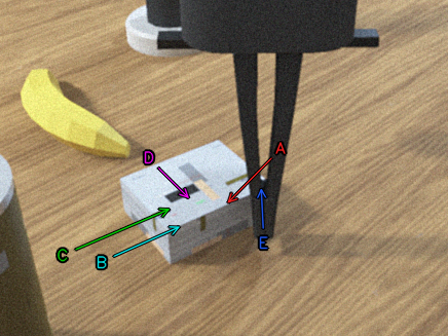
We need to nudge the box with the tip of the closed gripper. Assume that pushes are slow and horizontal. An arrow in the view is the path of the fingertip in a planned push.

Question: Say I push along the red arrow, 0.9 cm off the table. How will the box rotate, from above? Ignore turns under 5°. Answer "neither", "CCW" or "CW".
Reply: CW
